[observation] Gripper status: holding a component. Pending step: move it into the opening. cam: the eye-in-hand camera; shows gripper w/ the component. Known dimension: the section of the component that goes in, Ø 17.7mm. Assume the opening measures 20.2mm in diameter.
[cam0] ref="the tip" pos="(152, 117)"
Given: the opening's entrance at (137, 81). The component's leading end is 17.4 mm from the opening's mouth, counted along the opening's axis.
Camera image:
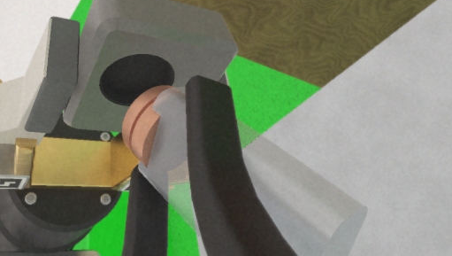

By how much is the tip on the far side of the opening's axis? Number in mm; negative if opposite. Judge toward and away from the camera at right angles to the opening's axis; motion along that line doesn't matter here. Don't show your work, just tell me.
-6
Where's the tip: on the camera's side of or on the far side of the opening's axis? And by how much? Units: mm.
6 mm to the camera's side
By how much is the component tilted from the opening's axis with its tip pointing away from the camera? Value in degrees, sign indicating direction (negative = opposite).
12
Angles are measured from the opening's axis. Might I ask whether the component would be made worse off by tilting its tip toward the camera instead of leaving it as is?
No
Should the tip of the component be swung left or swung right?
It should be swung right.
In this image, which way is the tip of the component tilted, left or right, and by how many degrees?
Left, 27 degrees
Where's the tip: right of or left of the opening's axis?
right
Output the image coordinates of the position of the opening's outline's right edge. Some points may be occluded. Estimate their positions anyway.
(172, 74)
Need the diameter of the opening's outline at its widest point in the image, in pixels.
72
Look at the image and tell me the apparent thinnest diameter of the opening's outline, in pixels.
48
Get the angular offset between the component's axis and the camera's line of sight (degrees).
49
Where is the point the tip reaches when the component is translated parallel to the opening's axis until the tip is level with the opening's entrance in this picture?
(142, 65)
